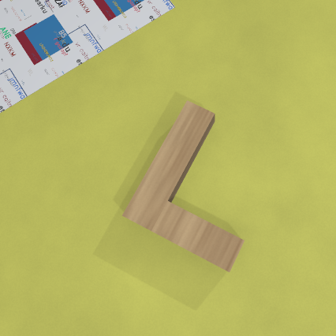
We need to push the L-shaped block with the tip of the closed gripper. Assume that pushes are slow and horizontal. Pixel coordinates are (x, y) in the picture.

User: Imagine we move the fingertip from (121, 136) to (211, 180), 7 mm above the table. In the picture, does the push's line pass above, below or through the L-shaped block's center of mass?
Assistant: Above it

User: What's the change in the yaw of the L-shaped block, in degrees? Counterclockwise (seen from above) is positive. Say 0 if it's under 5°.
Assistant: -29
